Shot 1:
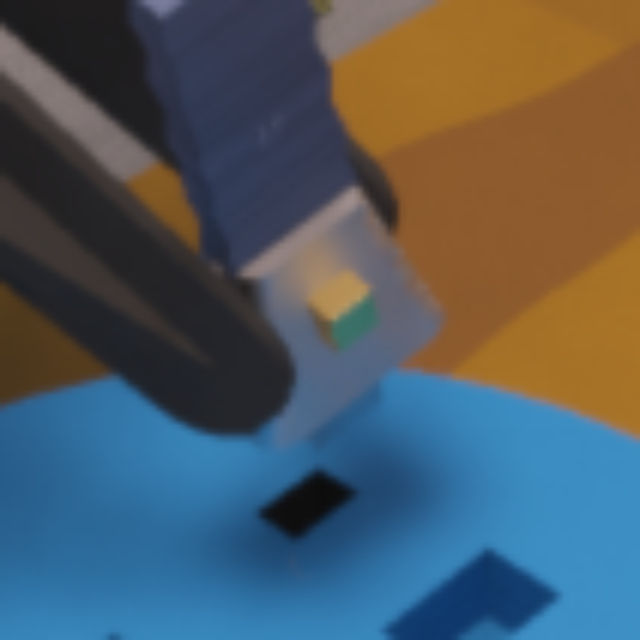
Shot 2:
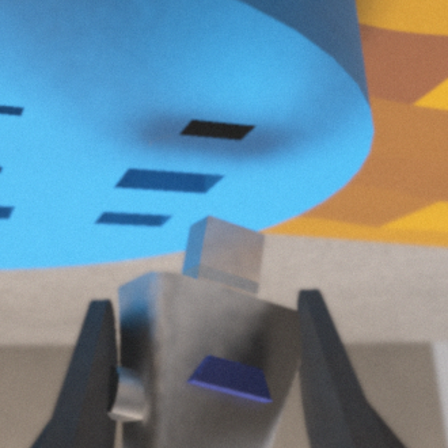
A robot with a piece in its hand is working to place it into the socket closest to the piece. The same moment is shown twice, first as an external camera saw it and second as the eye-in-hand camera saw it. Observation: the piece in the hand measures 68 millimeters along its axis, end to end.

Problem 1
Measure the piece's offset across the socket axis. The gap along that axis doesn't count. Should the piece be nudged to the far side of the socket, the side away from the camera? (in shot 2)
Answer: No
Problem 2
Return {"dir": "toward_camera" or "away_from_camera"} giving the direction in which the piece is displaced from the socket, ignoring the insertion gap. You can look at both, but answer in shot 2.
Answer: {"dir": "away_from_camera"}
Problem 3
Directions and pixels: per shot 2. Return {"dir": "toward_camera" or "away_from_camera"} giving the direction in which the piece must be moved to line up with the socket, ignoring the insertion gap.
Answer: {"dir": "toward_camera"}
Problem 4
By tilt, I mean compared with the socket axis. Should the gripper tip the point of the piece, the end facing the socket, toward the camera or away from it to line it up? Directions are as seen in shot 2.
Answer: Toward the camera
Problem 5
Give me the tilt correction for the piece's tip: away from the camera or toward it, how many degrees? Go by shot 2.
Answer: Toward the camera, 6°
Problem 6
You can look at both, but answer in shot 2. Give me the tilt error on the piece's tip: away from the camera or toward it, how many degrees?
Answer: Away from the camera, 6°
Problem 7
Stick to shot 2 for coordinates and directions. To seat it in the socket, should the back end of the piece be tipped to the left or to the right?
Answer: right
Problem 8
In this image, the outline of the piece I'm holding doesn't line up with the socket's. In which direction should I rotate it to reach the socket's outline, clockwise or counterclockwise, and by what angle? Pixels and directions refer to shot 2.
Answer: Counterclockwise, 8°.
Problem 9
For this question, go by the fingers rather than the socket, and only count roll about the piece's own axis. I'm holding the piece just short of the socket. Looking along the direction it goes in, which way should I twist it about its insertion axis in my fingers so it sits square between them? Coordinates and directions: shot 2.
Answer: Counterclockwise
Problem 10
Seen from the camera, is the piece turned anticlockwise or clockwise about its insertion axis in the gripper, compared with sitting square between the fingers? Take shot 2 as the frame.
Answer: Clockwise
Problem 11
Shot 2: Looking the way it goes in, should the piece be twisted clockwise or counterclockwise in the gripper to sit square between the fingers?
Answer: It should be twisted counterclockwise in the gripper.
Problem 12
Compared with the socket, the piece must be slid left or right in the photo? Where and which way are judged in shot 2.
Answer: Left
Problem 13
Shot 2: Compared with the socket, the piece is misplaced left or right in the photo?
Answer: Right
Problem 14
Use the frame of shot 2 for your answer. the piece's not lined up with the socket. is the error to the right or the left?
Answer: to the right
